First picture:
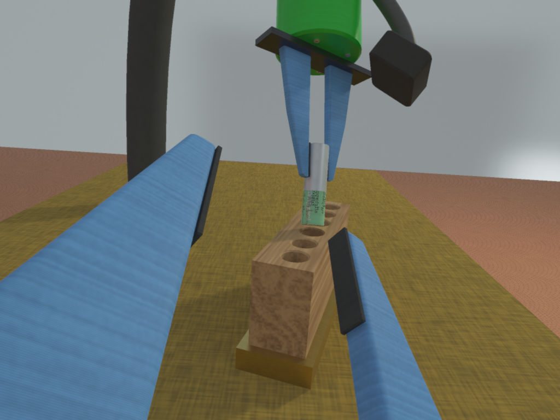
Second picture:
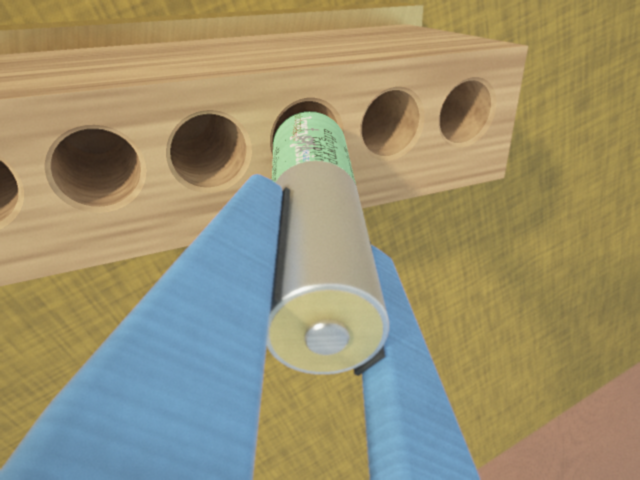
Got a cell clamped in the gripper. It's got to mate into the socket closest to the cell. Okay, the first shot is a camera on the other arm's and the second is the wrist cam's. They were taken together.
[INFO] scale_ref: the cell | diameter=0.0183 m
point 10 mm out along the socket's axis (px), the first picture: (313, 220)
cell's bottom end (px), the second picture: (309, 146)
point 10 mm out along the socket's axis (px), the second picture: (323, 149)
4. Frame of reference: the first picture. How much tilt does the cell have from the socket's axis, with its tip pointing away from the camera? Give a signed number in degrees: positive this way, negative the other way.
-21
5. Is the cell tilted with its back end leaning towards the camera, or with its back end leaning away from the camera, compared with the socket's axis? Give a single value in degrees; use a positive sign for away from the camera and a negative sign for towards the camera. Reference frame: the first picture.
21
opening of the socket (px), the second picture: (307, 138)
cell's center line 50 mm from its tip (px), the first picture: (316, 163)
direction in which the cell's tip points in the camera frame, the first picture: [-0.08, 1.00, -0.06]
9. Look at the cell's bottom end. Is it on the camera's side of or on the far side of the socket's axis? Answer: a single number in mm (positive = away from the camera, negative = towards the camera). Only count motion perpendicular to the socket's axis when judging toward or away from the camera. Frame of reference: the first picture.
1.6
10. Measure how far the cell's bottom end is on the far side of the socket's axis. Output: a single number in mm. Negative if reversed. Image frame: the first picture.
1.6
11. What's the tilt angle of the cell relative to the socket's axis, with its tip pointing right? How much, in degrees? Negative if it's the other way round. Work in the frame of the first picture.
1
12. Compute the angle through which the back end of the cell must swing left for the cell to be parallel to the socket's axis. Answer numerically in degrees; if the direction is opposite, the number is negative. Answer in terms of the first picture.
-1
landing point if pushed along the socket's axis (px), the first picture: (311, 231)
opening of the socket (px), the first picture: (312, 231)
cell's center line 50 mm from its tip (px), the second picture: (320, 269)
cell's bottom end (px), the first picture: (312, 225)
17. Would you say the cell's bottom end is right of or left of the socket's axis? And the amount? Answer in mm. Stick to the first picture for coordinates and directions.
left, 0.2 mm
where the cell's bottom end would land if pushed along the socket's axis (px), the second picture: (302, 140)
